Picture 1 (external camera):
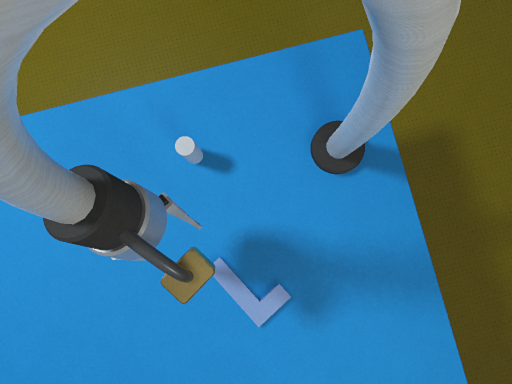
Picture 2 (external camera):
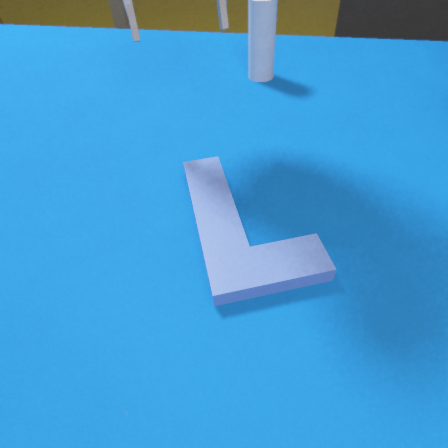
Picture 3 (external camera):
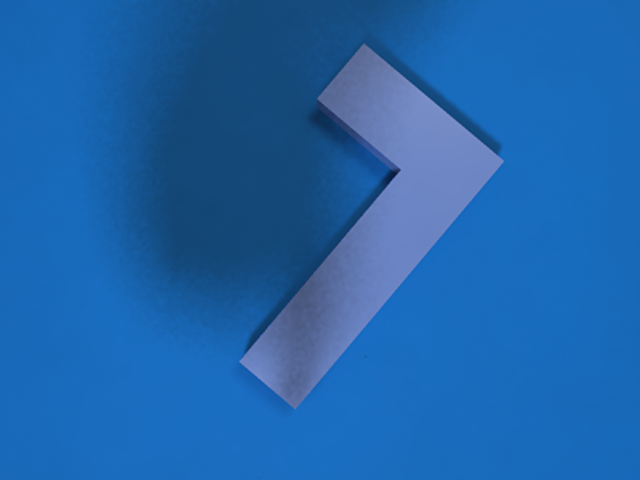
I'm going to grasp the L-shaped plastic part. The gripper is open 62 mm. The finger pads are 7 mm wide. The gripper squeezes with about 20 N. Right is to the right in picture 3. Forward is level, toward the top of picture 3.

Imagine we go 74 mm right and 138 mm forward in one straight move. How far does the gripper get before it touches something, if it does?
All the way
